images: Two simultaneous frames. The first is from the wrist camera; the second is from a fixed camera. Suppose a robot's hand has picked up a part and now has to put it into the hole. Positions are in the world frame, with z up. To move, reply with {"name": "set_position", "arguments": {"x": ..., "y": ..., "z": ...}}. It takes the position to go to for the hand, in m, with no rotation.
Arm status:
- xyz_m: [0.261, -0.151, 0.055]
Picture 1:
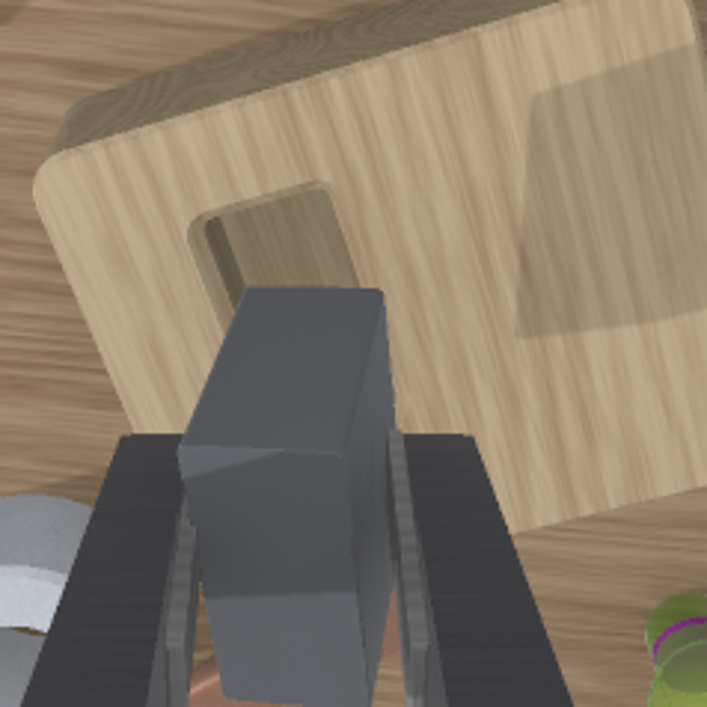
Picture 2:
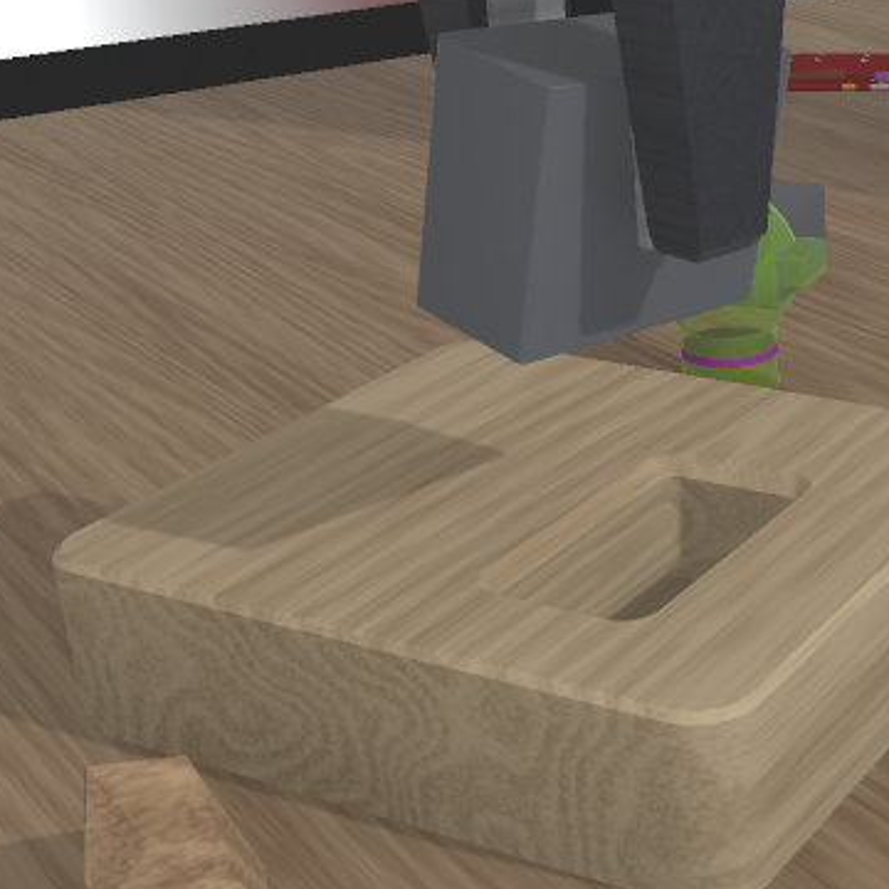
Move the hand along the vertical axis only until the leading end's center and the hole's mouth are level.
{"name": "set_position", "arguments": {"x": 0.261, "y": -0.151, "z": 0.029}}
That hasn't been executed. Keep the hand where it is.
{"name": "set_position", "arguments": {"x": 0.261, "y": -0.151, "z": 0.055}}
